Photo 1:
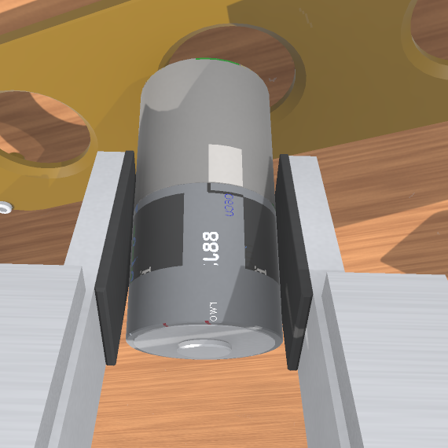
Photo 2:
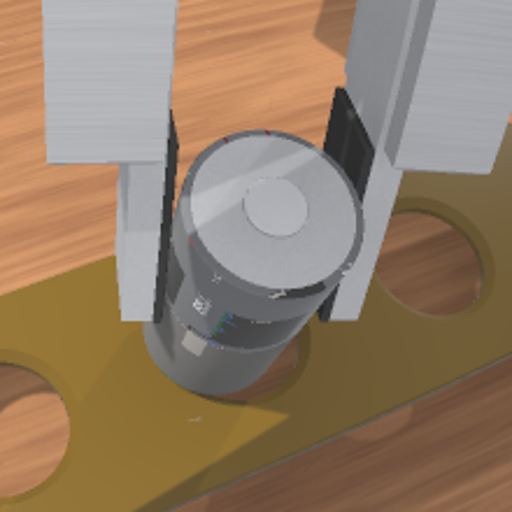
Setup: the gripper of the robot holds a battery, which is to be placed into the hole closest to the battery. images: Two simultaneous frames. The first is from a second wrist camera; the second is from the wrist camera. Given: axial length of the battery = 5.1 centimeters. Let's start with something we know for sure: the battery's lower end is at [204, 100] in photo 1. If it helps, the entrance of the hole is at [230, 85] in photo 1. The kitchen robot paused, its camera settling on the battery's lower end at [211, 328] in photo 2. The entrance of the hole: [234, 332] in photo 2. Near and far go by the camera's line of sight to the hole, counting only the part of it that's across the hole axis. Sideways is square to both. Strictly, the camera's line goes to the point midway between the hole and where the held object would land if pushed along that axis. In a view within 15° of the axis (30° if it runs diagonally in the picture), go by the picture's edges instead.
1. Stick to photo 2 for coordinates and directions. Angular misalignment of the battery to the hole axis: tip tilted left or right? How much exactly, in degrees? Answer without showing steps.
Left, 4°
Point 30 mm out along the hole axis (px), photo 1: [231, 205]
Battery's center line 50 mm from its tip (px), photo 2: [275, 209]
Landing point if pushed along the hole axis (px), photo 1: [205, 88]
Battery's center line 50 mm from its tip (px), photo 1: [204, 344]
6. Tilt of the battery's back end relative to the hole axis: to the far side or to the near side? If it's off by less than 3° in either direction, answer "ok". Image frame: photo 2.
Near side
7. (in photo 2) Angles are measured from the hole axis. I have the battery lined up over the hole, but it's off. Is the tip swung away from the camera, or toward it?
Away from the camera.
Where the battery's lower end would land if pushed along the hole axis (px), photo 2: [208, 336]
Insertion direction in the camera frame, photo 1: [0.03, -0.84, 0.54]
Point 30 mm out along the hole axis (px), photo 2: [265, 251]
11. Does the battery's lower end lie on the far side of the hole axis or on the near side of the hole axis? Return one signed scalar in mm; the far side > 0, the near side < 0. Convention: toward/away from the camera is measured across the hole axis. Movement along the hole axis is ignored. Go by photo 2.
-2.8
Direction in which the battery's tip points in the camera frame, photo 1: [0.01, -0.90, 0.43]
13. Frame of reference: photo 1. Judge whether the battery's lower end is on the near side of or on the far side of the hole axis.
Far side
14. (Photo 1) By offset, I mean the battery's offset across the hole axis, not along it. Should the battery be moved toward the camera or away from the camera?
toward the camera
